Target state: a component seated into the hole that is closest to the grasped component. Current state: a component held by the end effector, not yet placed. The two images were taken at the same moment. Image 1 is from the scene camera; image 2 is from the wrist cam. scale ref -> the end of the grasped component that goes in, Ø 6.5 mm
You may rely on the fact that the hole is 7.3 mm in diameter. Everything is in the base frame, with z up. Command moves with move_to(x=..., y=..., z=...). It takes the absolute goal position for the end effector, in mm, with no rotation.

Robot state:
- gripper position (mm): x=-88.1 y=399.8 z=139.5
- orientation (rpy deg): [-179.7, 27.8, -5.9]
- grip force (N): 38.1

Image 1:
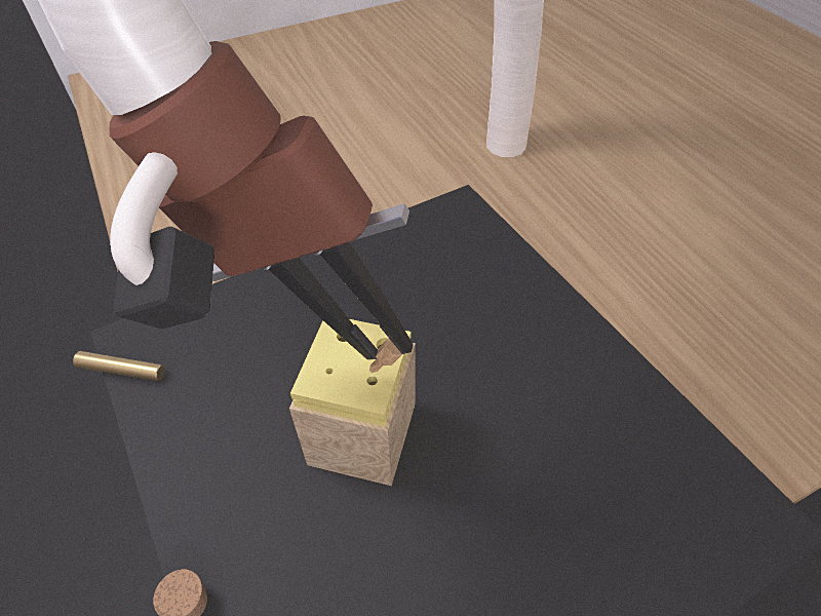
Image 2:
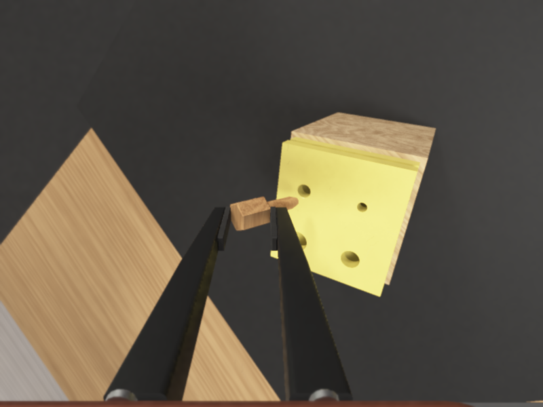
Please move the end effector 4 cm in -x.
move_to(x=-128.1, y=399.8, z=139.5)

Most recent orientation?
[-179.7, 27.8, -5.9]
